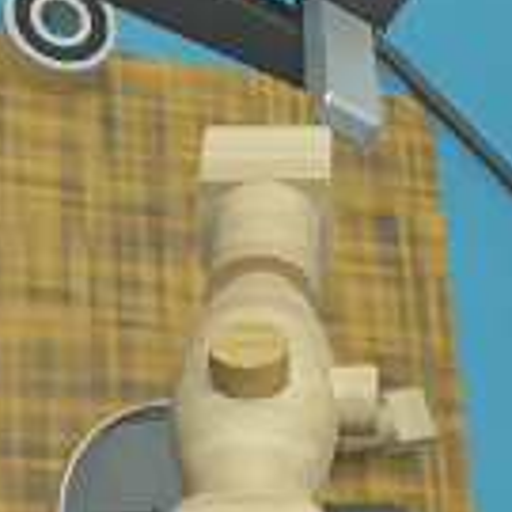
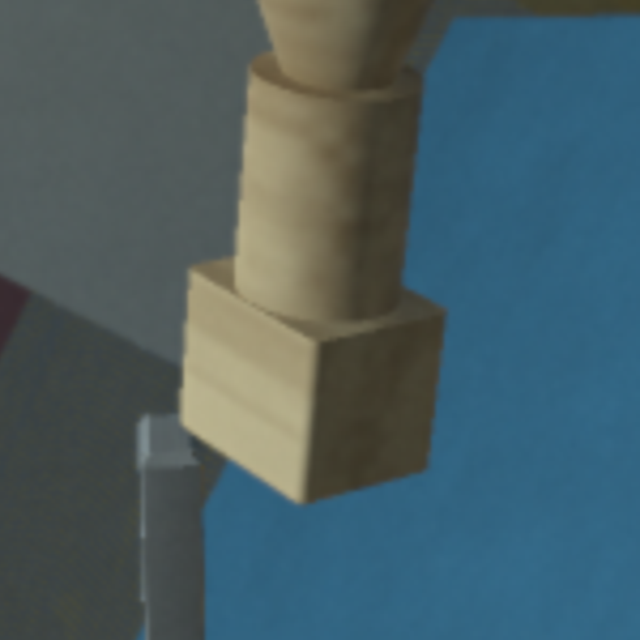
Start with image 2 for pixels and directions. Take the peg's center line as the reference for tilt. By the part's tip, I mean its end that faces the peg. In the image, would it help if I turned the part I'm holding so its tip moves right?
Yes
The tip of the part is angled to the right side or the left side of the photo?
It is angled to the left side.
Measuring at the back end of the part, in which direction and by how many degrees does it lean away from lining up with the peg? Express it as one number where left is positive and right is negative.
-4.5°
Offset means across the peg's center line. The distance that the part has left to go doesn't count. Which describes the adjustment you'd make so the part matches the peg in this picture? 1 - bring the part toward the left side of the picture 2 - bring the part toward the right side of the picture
1
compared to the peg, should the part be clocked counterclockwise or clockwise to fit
clockwise
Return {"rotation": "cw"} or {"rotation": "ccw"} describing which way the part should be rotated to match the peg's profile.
{"rotation": "cw"}
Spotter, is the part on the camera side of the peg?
Yes
